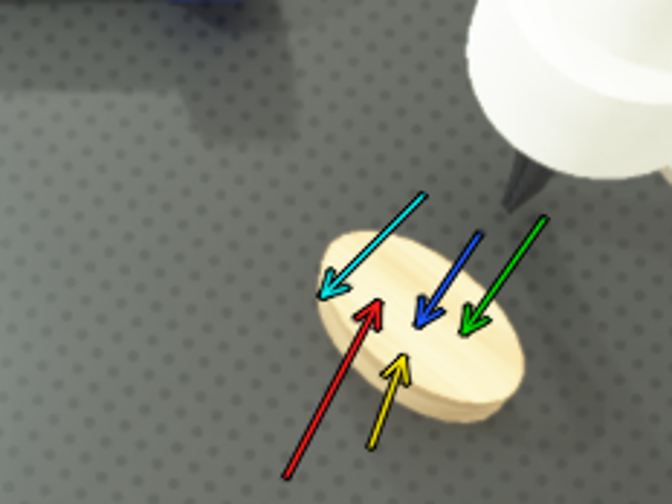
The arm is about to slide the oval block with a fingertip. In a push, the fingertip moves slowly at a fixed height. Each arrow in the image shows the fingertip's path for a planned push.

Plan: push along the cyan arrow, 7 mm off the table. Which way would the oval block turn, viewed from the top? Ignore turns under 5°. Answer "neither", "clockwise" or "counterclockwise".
counterclockwise
